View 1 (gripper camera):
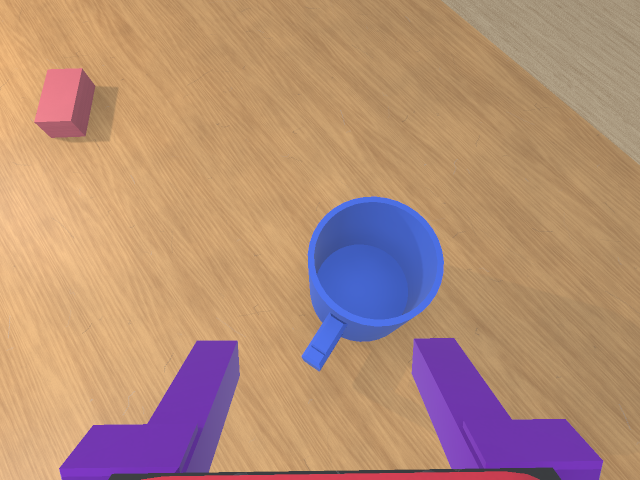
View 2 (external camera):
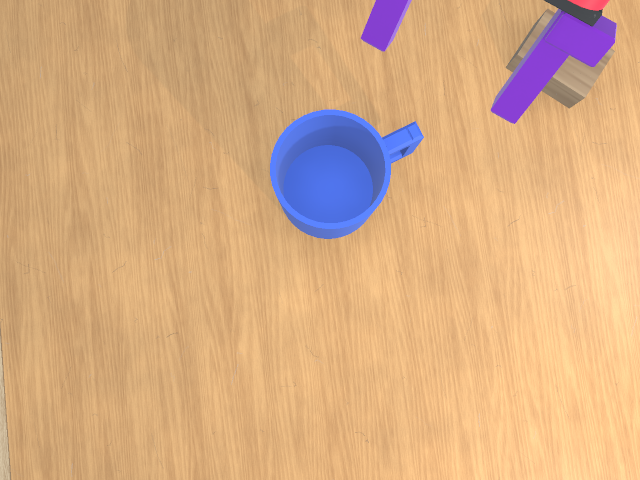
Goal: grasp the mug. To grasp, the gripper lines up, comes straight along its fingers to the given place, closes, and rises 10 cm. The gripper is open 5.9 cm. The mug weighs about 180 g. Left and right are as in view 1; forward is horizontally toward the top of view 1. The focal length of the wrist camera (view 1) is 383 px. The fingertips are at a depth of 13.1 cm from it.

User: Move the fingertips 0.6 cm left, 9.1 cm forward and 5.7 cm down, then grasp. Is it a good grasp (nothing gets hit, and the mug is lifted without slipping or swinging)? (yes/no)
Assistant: no
